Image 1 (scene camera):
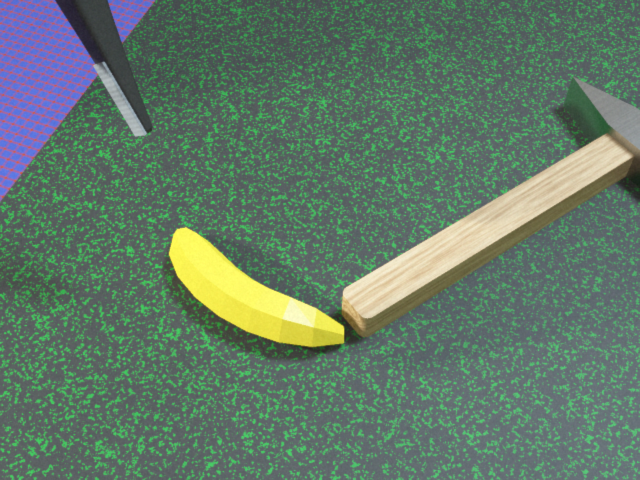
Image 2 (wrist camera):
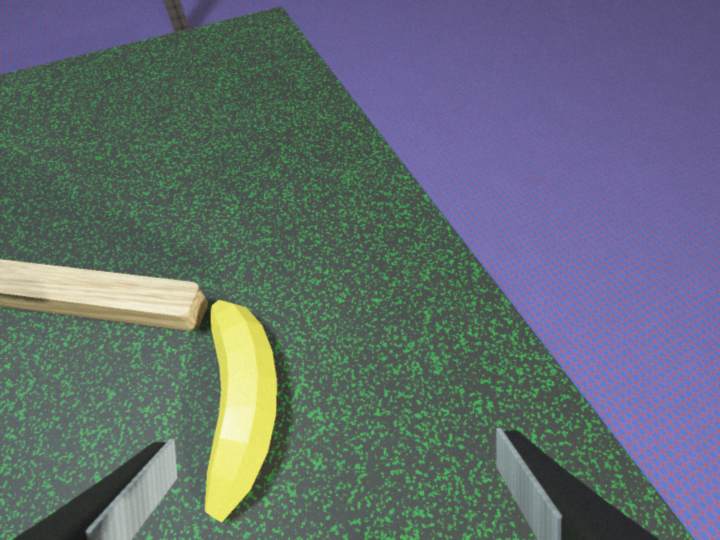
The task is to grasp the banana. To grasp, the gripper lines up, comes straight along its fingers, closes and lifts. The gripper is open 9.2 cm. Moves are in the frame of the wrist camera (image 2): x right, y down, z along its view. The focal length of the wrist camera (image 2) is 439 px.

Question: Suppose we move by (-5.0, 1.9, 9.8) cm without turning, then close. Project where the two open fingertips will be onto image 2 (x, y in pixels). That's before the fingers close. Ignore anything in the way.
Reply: (157, 413) and (337, 407)

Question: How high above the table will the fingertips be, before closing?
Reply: 1.1 cm

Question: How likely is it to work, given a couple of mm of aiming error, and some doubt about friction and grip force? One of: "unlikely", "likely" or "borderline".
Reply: likely

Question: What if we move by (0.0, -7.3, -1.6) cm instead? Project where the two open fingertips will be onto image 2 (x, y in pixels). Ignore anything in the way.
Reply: (149, 194) and (516, 180)

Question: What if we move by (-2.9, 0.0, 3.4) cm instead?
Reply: (136, 418) and (387, 409)

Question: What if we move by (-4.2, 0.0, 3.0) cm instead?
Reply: (95, 421) and (352, 413)

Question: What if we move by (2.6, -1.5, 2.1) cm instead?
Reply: (279, 386) and (554, 376)

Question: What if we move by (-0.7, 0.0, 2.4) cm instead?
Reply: (183, 428) and (452, 419)

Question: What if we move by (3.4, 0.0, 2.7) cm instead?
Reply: (306, 424) and (570, 415)
